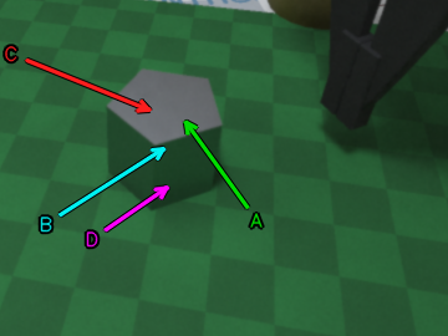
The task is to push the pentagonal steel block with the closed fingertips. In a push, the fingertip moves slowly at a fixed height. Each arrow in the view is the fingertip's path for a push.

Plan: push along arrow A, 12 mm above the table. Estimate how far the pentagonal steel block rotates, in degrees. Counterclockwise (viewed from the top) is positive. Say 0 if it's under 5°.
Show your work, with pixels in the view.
The push goes from [247, 207] to [186, 122].
In the view, it goes mostly up.
The center of mass is at [164, 137]. Projected to the push's height, it's at [163, 142].
The push's line passes right of the center of mass.
Pushing up, right of the center of mass, turns it counterclockwise.
Answer: 64
